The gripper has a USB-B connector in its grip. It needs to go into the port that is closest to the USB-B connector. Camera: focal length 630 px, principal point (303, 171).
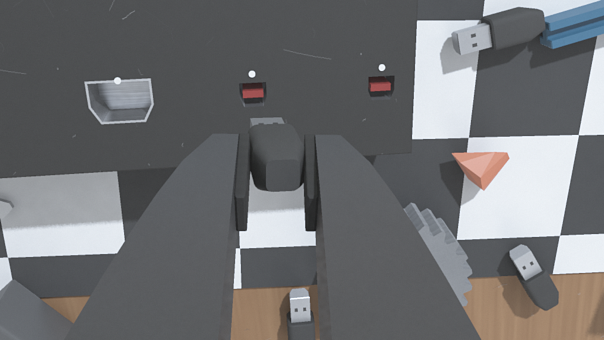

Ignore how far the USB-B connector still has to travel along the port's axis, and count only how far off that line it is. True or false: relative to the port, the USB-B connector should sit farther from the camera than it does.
True
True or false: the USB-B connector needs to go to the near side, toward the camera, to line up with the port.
False
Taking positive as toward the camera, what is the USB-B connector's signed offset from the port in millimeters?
+1.0 mm
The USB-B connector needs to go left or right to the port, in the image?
Left
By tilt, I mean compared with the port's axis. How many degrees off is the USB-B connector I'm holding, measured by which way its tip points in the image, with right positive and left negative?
-4.1°
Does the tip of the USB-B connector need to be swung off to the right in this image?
Yes.
